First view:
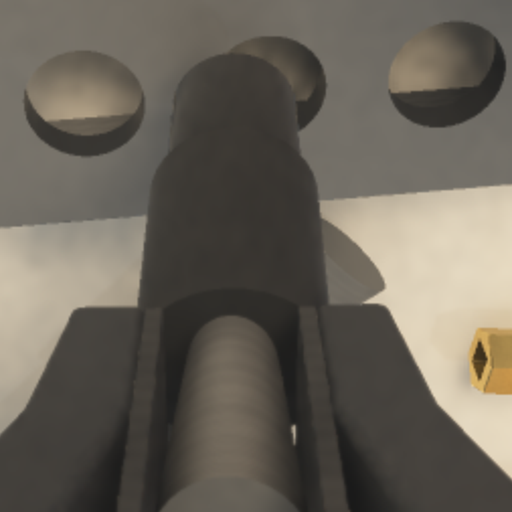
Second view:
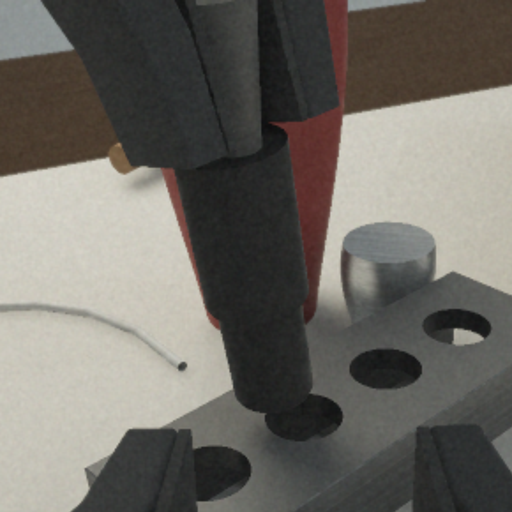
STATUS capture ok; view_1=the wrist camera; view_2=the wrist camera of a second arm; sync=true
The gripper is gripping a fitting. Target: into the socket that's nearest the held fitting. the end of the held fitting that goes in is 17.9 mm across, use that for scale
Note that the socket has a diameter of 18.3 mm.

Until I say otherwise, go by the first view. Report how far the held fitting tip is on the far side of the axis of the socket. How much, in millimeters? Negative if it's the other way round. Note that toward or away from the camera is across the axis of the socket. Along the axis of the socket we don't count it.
-4
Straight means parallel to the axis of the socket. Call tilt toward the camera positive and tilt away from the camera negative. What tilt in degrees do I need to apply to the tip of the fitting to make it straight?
+2.2°
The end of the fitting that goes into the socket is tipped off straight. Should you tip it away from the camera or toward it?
toward
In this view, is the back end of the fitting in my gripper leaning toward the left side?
Yes
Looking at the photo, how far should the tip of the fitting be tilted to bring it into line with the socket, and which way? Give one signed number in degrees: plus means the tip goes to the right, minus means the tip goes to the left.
-4.9°
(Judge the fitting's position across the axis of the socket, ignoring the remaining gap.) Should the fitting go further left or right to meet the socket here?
right
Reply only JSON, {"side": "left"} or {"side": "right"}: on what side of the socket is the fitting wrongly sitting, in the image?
{"side": "left"}
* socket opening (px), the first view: (267, 90)
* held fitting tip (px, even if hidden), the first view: (234, 106)
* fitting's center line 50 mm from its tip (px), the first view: (233, 327)
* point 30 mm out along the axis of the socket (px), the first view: (292, 202)
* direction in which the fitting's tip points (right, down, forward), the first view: [0.00, -0.62, 0.78]
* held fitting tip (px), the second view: (274, 389)
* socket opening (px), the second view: (303, 416)
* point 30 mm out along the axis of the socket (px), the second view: (298, 304)
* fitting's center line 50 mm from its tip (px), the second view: (235, 180)
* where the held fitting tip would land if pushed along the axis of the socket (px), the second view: (276, 421)
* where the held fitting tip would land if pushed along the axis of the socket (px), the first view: (229, 75)
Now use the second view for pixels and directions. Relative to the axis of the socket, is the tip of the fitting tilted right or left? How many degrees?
right, 5.0°
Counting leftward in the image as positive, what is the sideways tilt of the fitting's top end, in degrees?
5.0°
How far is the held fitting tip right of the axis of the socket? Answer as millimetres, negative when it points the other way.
-6
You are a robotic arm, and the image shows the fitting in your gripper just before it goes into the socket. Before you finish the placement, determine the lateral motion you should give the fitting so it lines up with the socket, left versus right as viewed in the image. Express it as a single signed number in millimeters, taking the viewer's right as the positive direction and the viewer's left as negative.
+6 mm
